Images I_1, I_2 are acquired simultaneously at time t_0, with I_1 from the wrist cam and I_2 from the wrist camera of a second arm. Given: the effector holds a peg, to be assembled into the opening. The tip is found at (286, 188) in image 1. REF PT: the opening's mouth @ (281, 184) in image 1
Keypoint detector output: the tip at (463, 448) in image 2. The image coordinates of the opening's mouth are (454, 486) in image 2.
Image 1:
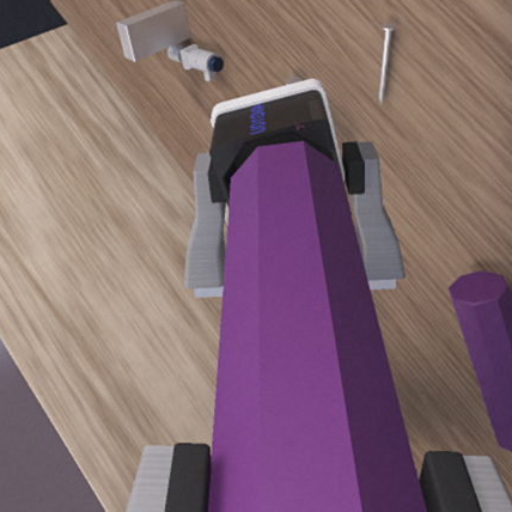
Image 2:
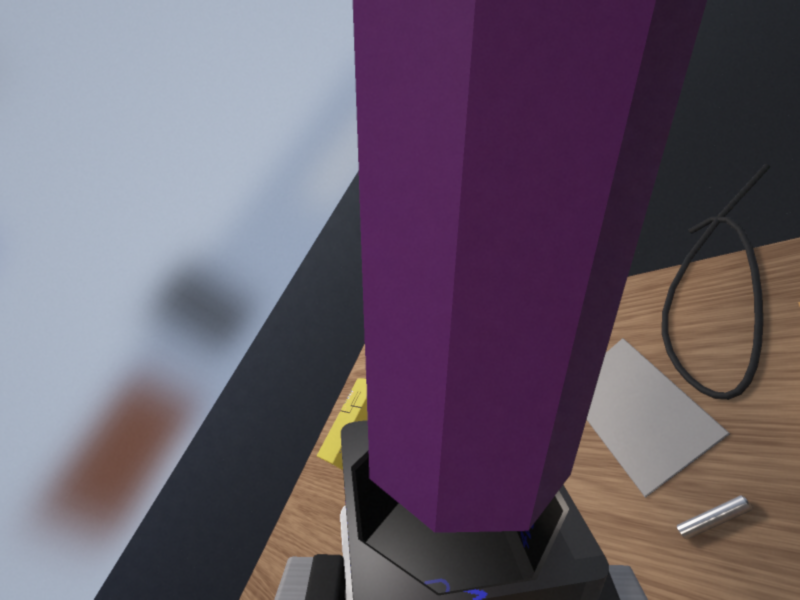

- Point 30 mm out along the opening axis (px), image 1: (285, 232)
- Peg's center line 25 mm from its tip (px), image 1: (290, 232)
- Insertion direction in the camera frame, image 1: [0.05, -0.46, 0.89]
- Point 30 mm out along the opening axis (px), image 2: (465, 363)
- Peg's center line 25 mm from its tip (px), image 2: (475, 345)
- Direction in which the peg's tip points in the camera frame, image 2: [0.00, 0.86, 0.51]
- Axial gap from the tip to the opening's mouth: 7.6 mm
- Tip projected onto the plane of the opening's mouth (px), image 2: (461, 475)
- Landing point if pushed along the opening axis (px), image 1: (285, 177)
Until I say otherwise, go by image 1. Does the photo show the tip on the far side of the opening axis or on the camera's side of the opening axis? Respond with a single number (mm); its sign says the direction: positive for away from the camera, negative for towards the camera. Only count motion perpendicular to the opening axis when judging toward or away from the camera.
-2.8
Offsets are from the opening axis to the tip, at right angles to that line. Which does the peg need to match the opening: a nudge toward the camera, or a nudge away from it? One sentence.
It needs a nudge away from the camera.
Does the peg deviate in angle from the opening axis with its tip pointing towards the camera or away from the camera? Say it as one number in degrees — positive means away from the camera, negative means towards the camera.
-2
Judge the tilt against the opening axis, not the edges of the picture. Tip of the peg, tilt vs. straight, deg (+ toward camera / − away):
2°
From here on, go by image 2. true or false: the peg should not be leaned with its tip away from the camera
true
